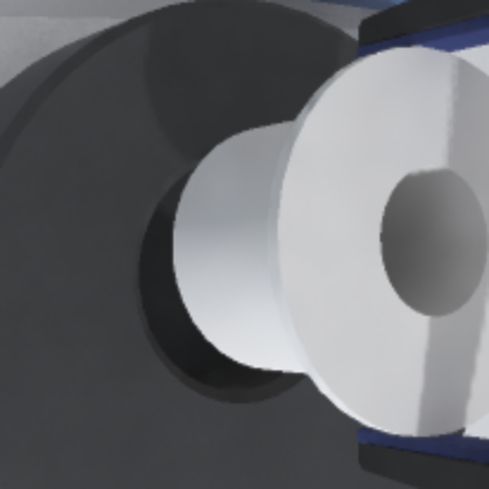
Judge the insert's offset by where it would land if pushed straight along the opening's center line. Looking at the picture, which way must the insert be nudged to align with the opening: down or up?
Down
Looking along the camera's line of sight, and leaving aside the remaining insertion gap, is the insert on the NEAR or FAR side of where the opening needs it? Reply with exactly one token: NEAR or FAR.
NEAR
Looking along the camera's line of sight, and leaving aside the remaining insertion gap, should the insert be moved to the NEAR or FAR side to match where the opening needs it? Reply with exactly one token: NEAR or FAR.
FAR
